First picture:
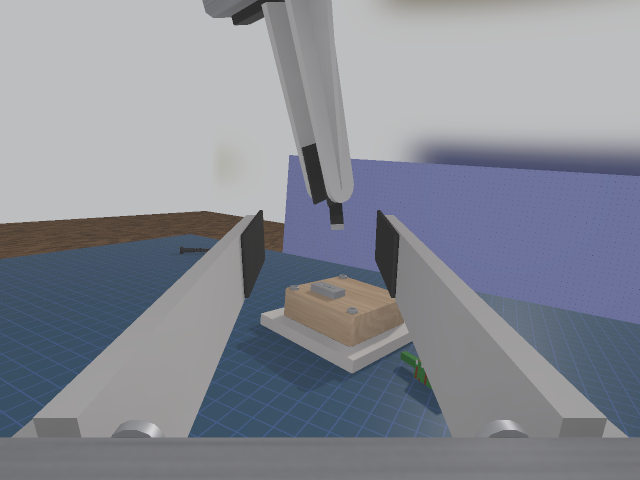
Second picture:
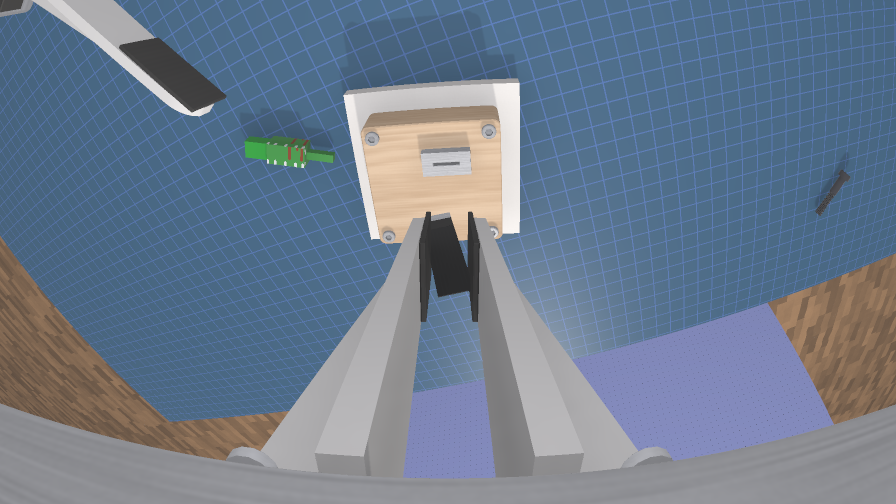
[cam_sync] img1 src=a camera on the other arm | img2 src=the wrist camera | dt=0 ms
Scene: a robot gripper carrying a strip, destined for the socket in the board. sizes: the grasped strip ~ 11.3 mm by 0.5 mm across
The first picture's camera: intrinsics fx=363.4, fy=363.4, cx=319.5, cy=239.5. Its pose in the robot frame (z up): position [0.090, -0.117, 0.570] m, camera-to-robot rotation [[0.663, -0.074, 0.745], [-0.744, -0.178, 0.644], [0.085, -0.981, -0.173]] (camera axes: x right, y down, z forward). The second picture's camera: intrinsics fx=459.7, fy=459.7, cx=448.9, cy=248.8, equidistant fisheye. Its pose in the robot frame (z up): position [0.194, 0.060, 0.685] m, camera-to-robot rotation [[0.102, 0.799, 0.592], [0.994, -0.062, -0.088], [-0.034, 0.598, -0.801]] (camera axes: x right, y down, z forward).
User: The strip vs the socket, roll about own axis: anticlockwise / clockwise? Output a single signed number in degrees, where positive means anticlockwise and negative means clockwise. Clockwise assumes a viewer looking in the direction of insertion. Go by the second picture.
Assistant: 4

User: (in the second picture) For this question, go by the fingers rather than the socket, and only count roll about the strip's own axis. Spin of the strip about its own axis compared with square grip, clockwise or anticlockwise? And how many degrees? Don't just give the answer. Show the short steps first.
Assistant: Across its leading end, its midline runs from (421, 218) to (449, 212)
Square in the fingers, that would run from (421, 216) to (449, 214)
So it's rolled about 8° anticlockwise
=> 8 deg anticlockwise

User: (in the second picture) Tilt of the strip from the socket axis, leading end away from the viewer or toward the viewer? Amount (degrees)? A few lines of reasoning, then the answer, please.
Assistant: Leading end at (435, 215)
30 mm back along its center line: (446, 258)
If it were straight, that would be at (430, 263)
The difference has a component of 5.6 px toward the viewer
At about 2.33 px/mm, that's 5.6 / 2.33 = 2.4 mm
Its rear end leans asin(2.4 / 30) = 5° that way, so its leading end points away from the viewer
=> 5 deg away

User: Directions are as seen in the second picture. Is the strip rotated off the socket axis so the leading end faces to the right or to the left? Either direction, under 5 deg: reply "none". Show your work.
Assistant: Leading end at (435, 215)
30 mm back along its center line: (446, 258)
If it were straight, that would be at (430, 263)
The difference has a component of 16.1 px to the right
At about 2.98 px/mm, that's 16.1 / 2.98 = 5.4 mm
Its rear end leans asin(5.4 / 30) = 10° that way, so its leading end points to the left
=> Left

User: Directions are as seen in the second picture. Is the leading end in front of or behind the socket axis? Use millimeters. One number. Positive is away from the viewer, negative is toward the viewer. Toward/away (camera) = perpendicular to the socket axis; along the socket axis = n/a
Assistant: 1.9
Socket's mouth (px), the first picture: (328, 286)
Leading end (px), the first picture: (337, 229)
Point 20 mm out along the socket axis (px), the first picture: (330, 259)
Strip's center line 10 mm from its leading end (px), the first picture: (336, 215)
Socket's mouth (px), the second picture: (446, 164)
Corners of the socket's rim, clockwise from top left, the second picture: (433, 163), (459, 162), (459, 164), (433, 166)
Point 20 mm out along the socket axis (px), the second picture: (444, 184)
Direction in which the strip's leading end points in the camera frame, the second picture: [-0.15, -0.54, 0.83]
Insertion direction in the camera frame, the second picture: [0.03, -0.60, 0.80]
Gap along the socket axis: 42.1 mm
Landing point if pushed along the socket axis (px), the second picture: (440, 167)
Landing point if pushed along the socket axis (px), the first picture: (332, 287)
